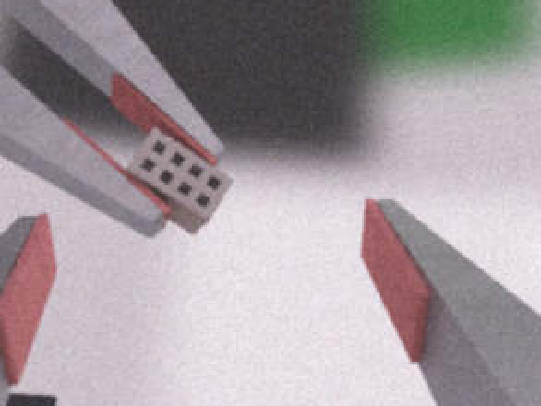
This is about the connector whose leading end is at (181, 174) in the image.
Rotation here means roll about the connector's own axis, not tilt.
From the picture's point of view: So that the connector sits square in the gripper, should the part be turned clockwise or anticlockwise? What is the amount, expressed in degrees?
clockwise, 11°
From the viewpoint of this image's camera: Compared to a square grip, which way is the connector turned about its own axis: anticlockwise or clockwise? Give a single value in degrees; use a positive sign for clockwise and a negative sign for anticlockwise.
-11
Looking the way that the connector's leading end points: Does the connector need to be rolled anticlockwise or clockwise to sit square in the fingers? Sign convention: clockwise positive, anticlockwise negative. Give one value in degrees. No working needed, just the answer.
-11
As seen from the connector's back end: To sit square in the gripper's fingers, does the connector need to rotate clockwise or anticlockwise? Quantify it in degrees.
anticlockwise, 11°
